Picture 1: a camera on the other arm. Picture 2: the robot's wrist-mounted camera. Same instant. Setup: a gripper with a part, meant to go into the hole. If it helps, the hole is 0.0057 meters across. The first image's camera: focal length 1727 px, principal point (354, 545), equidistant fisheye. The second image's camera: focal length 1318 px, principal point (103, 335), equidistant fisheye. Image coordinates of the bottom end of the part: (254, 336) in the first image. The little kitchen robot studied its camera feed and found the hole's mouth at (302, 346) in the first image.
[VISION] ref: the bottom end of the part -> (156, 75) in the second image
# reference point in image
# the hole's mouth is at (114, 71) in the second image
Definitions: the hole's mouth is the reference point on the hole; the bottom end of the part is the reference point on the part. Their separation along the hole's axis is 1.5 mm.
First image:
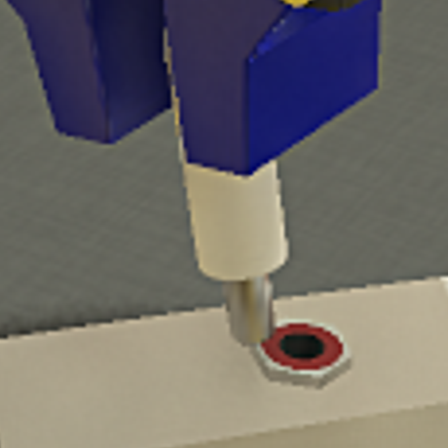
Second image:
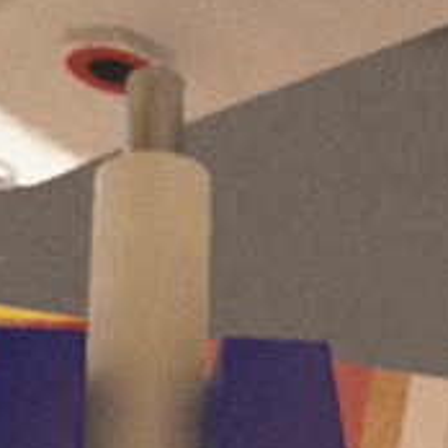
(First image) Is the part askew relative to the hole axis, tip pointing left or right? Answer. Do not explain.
right
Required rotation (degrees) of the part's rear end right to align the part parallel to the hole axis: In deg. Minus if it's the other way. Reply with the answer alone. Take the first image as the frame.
+10.9
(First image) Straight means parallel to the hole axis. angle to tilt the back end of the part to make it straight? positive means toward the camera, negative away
+1.7°
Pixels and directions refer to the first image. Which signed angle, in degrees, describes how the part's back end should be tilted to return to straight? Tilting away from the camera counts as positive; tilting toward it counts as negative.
-1.7°
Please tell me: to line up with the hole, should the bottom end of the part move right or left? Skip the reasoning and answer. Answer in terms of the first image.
right
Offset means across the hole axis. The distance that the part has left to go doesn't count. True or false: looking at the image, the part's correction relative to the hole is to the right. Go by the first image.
True
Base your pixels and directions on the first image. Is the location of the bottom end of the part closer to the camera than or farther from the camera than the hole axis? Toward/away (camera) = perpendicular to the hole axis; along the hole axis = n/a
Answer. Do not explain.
closer
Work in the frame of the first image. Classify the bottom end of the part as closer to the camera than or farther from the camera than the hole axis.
closer
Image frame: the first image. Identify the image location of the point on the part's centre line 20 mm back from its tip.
(232, 189)
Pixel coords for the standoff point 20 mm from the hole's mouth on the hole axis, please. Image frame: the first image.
(317, 203)
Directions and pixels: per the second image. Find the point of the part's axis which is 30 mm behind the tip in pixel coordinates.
(146, 377)
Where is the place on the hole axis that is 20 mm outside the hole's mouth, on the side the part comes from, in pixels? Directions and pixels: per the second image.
(68, 259)
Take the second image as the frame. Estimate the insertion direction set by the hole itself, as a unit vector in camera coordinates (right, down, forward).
[0.22, -0.94, 0.26]
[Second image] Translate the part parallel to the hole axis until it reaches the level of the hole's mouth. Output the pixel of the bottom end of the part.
(159, 61)
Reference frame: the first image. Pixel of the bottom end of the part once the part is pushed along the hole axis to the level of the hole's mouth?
(253, 347)
